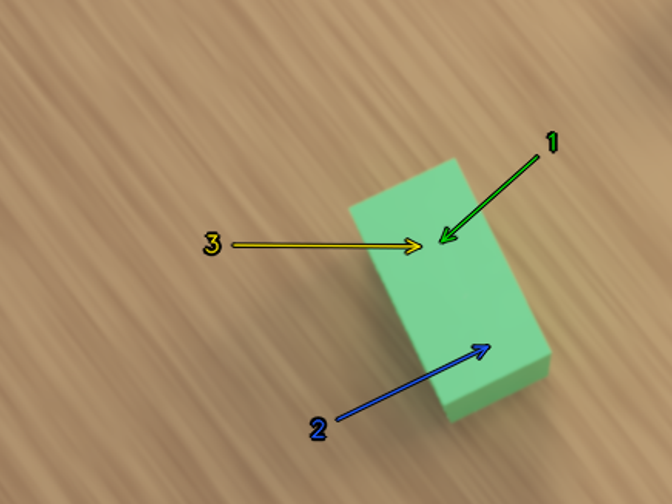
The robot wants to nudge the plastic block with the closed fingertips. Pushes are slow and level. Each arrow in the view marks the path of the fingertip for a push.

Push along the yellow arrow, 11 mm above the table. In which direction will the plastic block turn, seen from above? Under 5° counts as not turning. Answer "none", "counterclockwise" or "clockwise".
clockwise
